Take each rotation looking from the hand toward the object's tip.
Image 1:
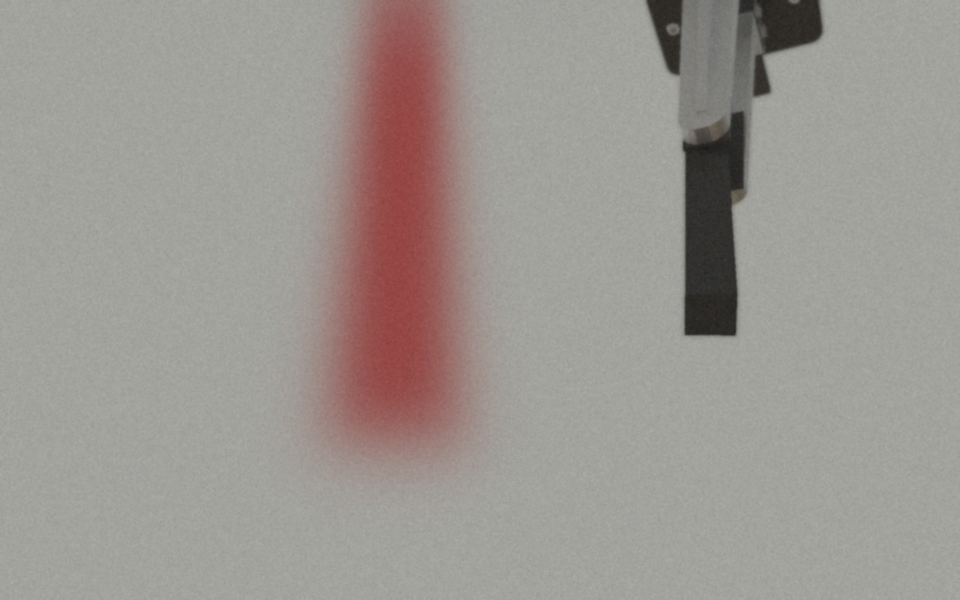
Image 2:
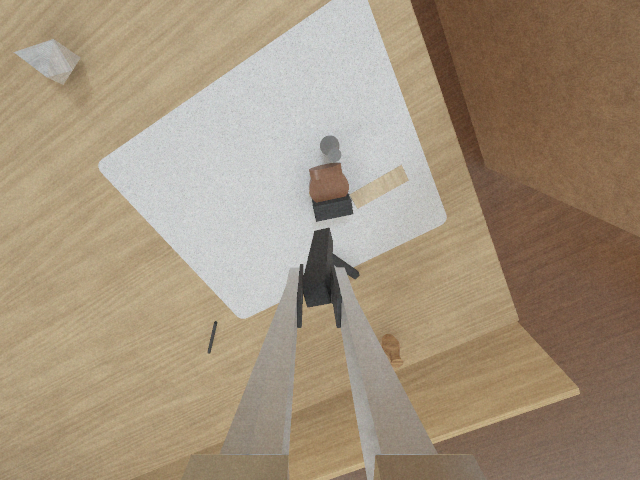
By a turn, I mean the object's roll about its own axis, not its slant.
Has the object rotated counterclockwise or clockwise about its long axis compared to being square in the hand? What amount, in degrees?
counterclockwise, 15 degrees
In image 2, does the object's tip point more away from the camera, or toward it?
away
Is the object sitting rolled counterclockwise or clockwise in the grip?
counterclockwise
